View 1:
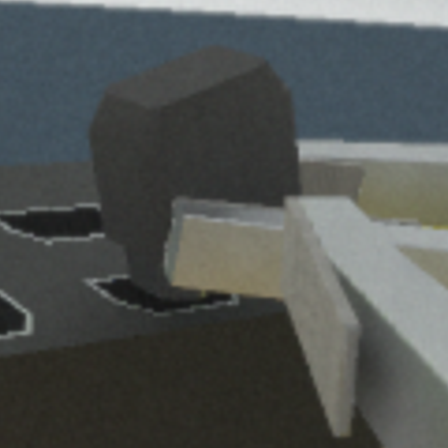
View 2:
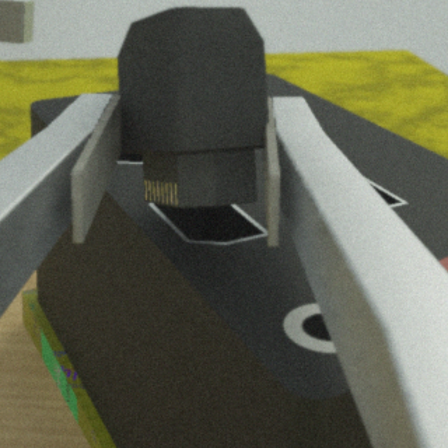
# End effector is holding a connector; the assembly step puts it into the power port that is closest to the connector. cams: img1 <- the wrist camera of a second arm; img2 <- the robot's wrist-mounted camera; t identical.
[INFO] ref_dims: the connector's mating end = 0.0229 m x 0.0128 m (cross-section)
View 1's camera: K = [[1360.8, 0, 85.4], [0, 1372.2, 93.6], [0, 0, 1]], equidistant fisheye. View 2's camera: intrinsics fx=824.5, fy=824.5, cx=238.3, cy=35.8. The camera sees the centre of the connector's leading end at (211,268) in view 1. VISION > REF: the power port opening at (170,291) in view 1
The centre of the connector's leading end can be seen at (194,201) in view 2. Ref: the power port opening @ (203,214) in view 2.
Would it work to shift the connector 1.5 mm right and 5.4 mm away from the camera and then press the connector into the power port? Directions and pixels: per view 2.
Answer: Not yet. Tilt the connector's tail end 4° right and 19° toward the camera, pivoting on its leading end. Then make that move, and guide it straight in.
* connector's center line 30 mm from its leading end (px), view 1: (188,93)
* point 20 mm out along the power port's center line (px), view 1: (193,173)
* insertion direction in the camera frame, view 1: [-0.16, 0.96, 0.24]
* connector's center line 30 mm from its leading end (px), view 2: (186,32)
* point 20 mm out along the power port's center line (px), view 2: (204,111)
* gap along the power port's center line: 5.0 mm
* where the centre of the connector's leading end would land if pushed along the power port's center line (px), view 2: (194,228)
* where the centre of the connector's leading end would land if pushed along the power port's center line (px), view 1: (205,297)

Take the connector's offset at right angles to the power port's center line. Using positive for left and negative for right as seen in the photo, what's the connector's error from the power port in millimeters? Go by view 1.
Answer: -5.6 mm

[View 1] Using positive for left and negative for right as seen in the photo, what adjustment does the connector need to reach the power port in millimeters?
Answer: +5.6 mm

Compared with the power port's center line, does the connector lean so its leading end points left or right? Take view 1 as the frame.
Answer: right

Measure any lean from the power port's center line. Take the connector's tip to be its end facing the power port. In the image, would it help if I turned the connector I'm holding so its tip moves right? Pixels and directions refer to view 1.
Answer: No
